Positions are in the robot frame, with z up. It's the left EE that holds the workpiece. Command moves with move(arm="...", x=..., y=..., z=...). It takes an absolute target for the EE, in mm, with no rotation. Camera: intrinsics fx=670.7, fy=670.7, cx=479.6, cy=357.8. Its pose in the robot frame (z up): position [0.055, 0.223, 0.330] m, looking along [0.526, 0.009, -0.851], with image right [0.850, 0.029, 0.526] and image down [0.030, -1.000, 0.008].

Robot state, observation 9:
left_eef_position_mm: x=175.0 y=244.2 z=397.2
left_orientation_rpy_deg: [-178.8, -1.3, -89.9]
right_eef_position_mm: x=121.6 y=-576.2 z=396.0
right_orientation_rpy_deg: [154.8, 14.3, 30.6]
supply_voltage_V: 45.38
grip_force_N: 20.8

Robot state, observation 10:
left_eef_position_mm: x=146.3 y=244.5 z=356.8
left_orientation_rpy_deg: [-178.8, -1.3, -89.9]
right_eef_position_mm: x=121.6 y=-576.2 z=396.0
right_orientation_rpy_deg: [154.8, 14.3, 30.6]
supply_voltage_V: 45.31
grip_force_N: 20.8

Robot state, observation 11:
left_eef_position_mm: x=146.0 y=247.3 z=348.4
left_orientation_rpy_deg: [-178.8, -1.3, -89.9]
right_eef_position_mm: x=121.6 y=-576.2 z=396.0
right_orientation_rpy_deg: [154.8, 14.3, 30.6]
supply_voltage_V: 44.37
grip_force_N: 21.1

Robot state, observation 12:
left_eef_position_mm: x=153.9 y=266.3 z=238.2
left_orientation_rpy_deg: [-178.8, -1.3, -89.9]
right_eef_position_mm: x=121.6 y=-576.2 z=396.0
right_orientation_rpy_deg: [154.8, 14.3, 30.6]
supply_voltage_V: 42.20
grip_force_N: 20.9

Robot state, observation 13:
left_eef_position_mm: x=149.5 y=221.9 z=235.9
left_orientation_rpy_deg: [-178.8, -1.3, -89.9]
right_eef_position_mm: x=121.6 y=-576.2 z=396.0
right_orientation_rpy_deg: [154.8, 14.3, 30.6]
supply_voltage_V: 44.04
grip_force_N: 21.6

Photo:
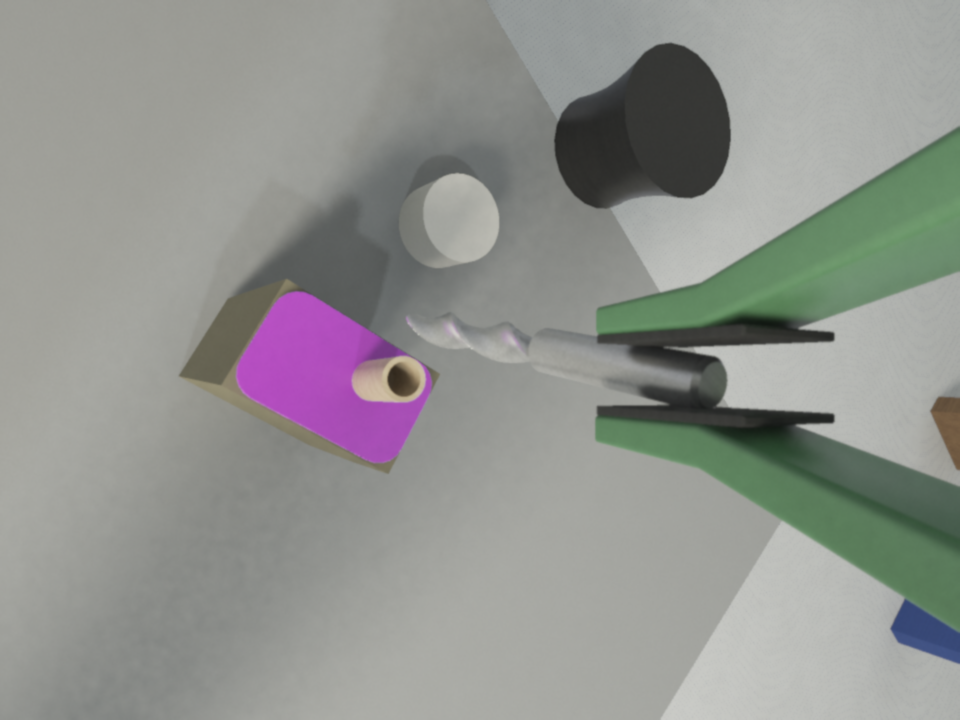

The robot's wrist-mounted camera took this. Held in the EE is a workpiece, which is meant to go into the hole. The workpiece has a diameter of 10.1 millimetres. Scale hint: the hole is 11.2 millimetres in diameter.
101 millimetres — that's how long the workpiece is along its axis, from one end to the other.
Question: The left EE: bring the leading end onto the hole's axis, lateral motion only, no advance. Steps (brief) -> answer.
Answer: Now at x=149.5 y=221.9 z=235.9
Move by x=1.2 y=-15.9 z=0.9
x: 149.5 + 1.2 = 150.7
y: 221.9 - 15.9 = 206.0
z: 235.9 + 0.9 = 236.8
Answer: move(arm="left", x=150.7, y=206.0, z=236.8)

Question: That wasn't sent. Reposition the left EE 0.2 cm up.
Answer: move(arm="left", x=149.5, y=221.9, z=237.9)
